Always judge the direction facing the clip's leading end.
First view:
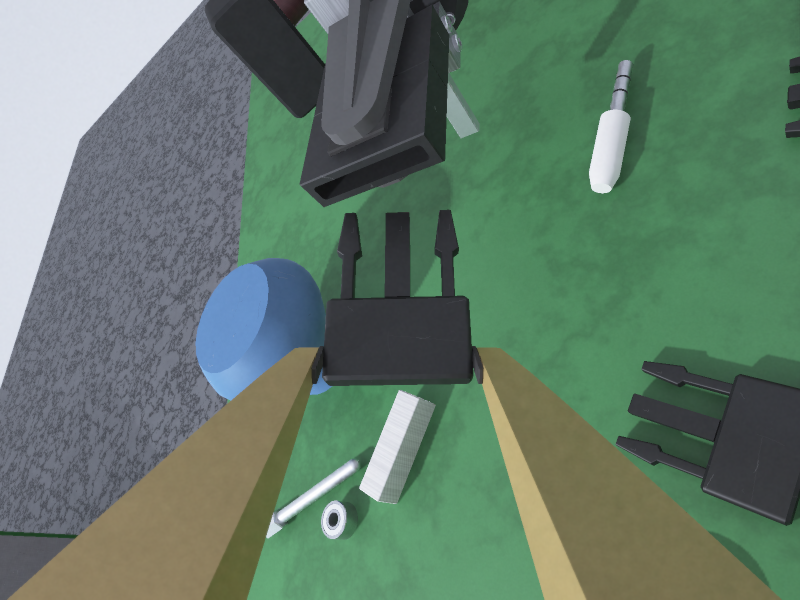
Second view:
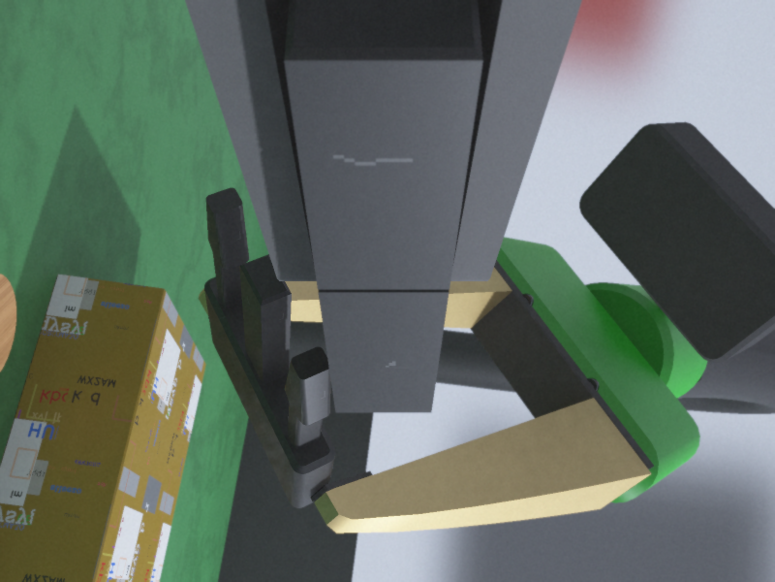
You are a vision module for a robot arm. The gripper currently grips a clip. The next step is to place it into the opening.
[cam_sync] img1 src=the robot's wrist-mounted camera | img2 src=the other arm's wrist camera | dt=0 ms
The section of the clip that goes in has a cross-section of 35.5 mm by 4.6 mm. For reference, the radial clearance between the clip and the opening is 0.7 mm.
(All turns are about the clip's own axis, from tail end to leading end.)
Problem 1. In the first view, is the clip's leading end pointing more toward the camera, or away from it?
Away
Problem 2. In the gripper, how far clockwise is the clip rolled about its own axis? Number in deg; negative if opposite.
3
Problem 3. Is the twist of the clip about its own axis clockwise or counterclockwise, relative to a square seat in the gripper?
Clockwise
